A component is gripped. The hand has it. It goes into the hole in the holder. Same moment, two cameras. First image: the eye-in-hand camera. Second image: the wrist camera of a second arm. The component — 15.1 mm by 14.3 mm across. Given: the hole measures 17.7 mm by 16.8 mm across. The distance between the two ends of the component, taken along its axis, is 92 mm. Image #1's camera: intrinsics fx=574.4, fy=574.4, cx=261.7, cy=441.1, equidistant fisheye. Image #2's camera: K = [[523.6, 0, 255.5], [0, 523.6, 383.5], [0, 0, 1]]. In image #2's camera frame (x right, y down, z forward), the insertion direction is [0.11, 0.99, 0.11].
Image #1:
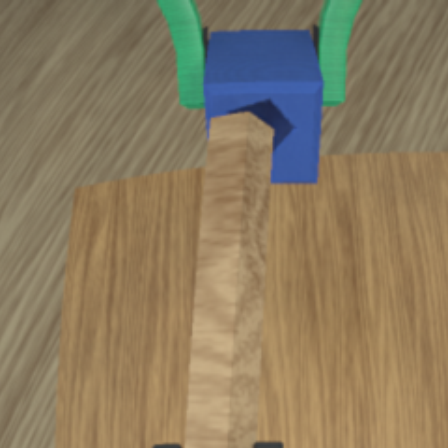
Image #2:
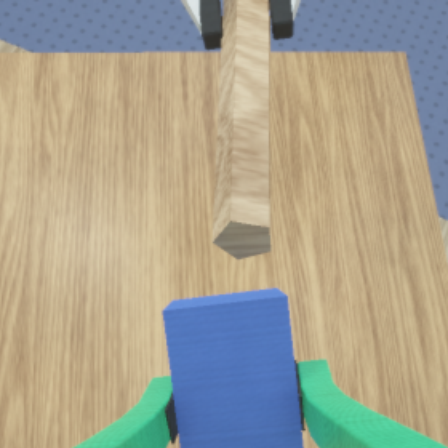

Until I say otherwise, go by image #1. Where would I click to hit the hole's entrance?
(258, 129)
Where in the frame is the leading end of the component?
(239, 128)
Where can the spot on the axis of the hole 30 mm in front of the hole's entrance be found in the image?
(261, 194)
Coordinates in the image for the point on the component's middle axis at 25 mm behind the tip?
(232, 222)
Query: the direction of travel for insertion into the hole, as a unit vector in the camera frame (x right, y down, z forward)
[-0.02, -0.87, 0.49]
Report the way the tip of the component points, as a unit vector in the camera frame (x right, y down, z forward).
[0.05, -1.00, 0.01]
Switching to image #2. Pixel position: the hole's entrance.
(234, 295)
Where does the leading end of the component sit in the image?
(244, 241)
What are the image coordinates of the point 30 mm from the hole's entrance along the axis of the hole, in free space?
(220, 177)
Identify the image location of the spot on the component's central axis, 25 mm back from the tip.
(245, 163)
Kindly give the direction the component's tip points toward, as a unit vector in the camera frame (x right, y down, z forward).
[-0.01, 0.92, -0.38]
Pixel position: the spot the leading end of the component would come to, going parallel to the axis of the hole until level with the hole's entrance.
(250, 292)
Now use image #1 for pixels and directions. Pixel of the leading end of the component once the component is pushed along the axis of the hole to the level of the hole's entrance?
(240, 105)
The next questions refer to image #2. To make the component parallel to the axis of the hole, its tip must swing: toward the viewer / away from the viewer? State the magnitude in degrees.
away, 29°
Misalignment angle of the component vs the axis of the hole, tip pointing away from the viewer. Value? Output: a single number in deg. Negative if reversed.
-29
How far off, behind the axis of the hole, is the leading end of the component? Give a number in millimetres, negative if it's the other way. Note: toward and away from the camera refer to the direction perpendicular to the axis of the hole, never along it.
-7.8
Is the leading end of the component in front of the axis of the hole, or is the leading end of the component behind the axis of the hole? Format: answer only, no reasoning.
in front
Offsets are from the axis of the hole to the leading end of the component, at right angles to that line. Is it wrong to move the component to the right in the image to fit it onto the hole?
Yes
